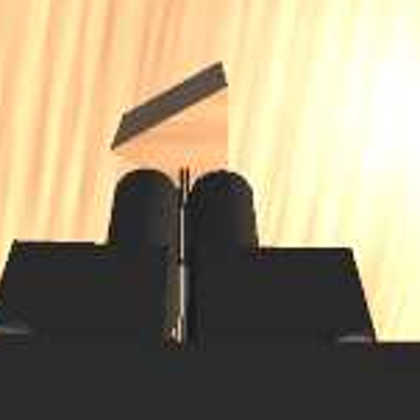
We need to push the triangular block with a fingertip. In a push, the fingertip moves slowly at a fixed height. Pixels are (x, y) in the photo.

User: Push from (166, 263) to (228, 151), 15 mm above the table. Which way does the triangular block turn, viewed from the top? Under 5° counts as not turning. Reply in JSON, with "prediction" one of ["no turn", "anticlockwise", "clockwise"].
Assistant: {"prediction": "anticlockwise"}
